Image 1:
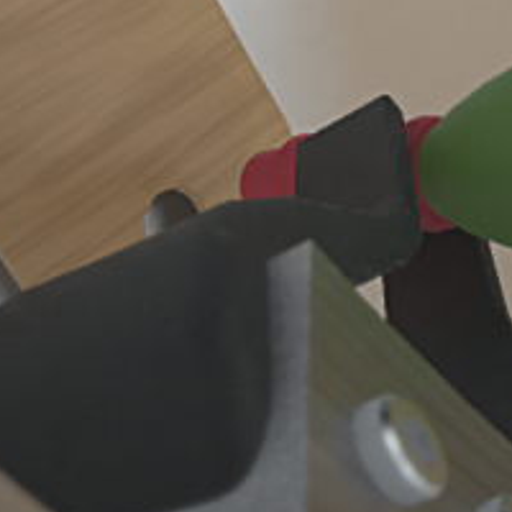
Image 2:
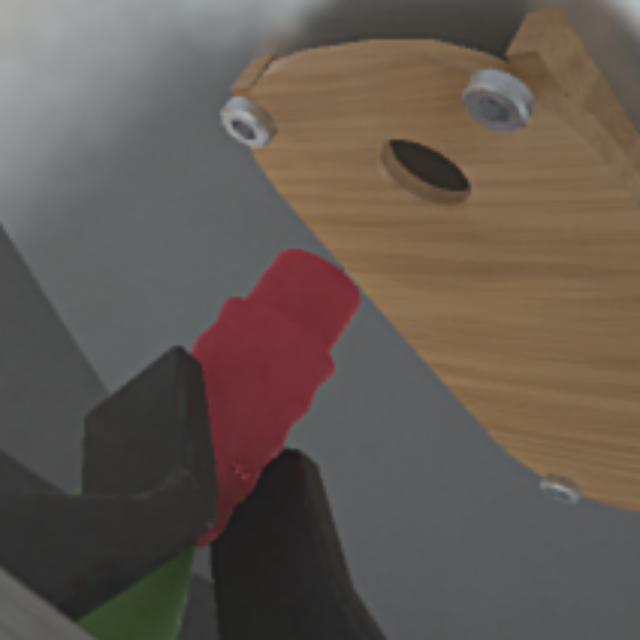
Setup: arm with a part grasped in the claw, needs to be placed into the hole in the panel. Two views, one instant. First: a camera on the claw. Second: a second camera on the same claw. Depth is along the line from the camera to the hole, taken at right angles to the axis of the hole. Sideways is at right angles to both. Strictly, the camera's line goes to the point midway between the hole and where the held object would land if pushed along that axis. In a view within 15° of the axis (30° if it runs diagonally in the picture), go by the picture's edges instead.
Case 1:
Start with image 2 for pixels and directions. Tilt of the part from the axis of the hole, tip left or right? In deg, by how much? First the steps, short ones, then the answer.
Tip at [319, 278]
10 mm back along its center line: [256, 369]
If it were straight, that would be at [256, 369]
The difference has a component of 0.6 px left
At about 11.98 px/mm, that's 0.6 / 11.98 = 0.1 mm
Its back end leans asin(0.1 / 10) = 1° that way, so its tip points right
Final answer: Right, 1°

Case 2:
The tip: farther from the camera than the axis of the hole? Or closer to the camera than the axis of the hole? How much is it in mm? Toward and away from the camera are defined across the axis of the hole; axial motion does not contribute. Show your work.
Image 2: tip at [319, 278], hole at [422, 176]
Image 1: tip at [269, 187], hole at [179, 225]
Let g be the gap along the axis, d the offset away from image 2's camera, and s the offset to the right in image 2
s ≈ -2.8 mm
In image 2 it looks 12.0 mm out along the axis: 0.87 g + 0.49 d + 0.01 s = 12.0
In image 1 it looks -4.3 mm across the axis (down is positive): -0.96 d - 0.28 s = -4.3
Solving: g = 10.8 mm, d = 5.3 mm
Final answer: Farther, 5.3 mm
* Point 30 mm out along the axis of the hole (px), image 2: [231, 466]
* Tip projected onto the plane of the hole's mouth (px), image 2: [380, 185]
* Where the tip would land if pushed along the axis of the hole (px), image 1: [209, 190]
